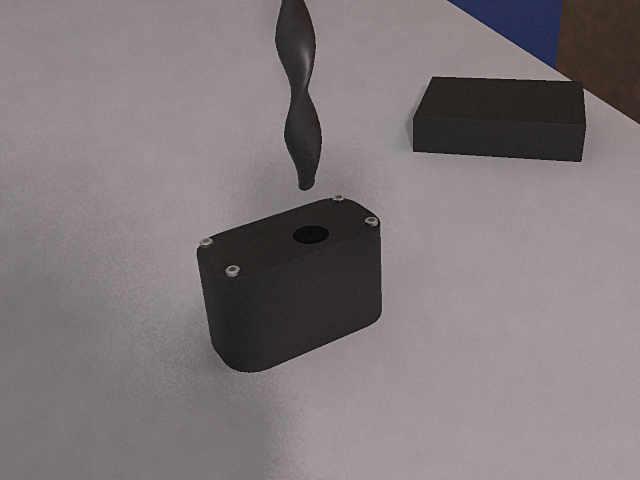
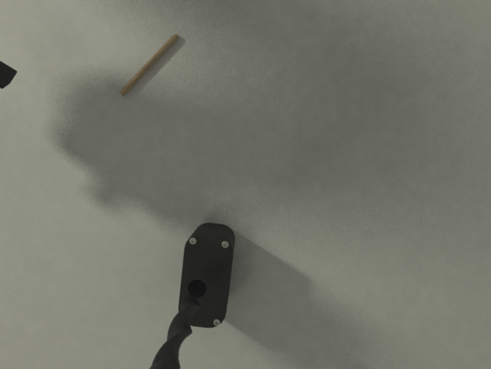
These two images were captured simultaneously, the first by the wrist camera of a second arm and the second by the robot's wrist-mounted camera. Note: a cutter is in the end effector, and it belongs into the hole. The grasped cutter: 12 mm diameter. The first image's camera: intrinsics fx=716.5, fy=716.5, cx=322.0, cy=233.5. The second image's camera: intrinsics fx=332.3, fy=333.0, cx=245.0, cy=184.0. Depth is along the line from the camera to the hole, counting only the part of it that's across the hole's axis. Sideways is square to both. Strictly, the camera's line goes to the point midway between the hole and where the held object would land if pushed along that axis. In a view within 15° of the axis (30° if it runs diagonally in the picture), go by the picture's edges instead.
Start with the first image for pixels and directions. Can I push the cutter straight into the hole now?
Yes. It's lined up and straight, so slide it straight in.
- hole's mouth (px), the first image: [310, 234]
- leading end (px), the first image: [306, 182]
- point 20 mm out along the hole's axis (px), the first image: [306, 182]
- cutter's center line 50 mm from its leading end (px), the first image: [294, 29]
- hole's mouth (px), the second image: [197, 288]
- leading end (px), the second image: [192, 301]
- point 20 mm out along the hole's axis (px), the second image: [192, 301]
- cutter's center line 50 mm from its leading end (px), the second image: [174, 346]
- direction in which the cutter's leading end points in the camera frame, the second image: [0.00, -0.07, 1.00]
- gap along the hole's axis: 19.9 mm
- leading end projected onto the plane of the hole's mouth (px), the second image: [197, 288]
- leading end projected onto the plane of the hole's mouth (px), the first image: [310, 234]
